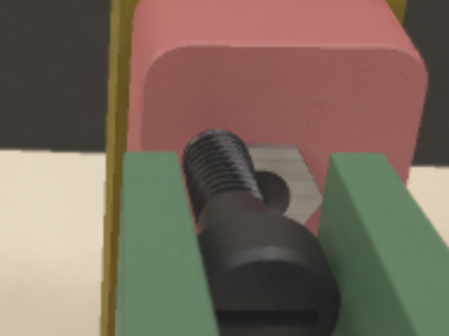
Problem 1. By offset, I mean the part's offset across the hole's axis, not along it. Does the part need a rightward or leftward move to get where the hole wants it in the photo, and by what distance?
Rightward, 4 mm

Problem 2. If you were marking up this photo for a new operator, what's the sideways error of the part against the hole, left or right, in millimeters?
Left, 4 mm

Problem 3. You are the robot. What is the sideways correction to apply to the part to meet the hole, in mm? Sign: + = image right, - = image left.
+4 mm

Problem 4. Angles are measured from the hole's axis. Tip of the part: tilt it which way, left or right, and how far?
2° to the right

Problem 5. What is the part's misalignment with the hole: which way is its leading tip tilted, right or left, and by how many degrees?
Left, 2 degrees

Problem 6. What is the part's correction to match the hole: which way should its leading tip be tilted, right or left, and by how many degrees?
Right, 2 degrees

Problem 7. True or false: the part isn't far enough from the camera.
True
